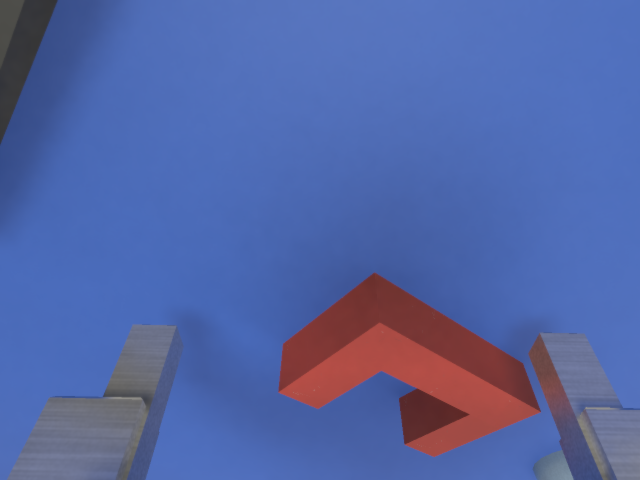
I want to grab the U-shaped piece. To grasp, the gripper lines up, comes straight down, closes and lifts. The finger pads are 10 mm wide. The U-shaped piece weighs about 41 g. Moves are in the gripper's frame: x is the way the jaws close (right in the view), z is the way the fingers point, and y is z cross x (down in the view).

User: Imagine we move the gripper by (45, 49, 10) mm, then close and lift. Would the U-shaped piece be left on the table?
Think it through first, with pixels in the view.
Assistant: Open fingertips: (328, 394) and (599, 400)
Their height above the table: 7 mm
Way in: clear.
The fingers overlap it by 12 mm from their tips.
Width at the pads: 29 mm
Once gripped, the pads press on it head-on.
Weight: about 41 g
Center of mass: (418, 371), 31 mm horizontally from the middle of where it's gripped
The pads can hold that.
Answer: No.
